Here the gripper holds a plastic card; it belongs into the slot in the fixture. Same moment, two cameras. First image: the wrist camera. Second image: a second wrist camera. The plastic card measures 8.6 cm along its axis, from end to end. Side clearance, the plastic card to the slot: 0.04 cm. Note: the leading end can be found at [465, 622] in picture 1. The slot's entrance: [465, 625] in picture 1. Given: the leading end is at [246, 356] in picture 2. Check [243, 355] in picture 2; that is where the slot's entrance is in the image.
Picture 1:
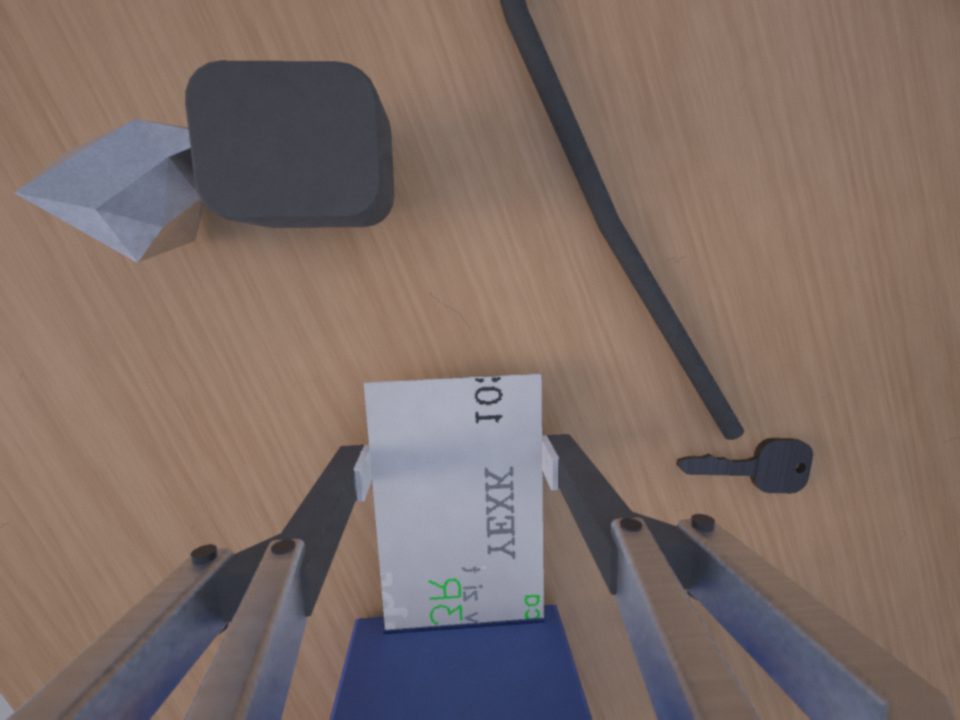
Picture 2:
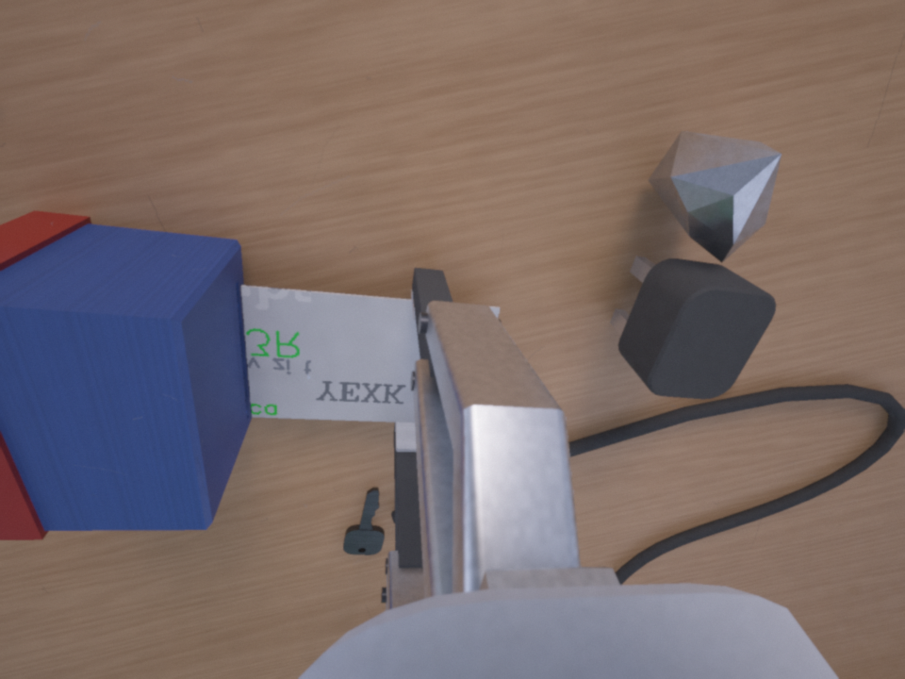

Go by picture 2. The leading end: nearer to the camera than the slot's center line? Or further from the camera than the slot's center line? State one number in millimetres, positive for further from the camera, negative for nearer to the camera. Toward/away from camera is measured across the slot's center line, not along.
0
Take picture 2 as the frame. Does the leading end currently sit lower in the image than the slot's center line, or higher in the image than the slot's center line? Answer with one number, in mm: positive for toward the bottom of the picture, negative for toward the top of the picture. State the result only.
0
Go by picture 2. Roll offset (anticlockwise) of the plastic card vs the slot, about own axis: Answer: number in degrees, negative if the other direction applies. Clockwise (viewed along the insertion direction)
0
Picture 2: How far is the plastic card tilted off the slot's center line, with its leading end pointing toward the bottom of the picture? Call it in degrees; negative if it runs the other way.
0
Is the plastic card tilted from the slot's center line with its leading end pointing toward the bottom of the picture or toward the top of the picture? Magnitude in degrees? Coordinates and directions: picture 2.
0°
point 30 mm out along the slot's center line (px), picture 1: [461, 546]
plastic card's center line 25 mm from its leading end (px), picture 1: [462, 557]
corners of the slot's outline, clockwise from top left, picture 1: [386, 629], [541, 618], [542, 621], [386, 633]
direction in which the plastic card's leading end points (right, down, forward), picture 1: [0.04, 0.98, 0.20]
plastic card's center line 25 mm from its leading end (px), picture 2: [321, 360]
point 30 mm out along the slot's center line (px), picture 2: [331, 361]
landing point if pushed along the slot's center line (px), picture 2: [243, 356]
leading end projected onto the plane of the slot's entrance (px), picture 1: [465, 626]
